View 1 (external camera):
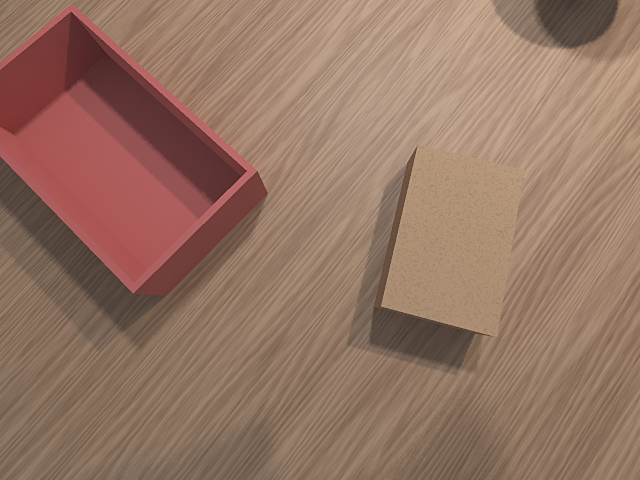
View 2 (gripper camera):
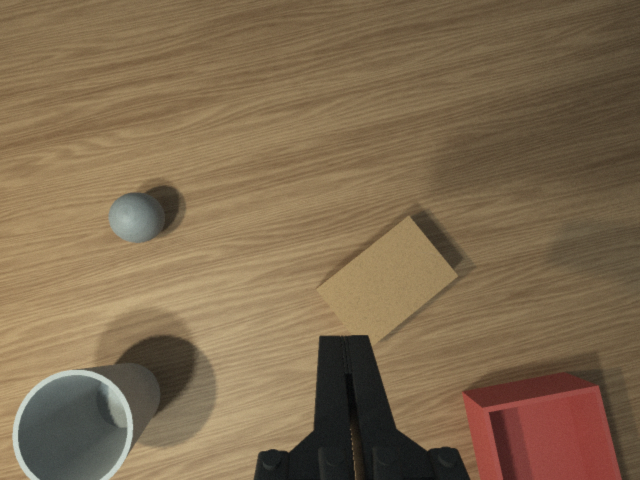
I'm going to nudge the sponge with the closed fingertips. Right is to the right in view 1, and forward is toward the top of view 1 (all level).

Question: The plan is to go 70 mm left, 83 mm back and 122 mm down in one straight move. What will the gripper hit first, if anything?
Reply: Nothing
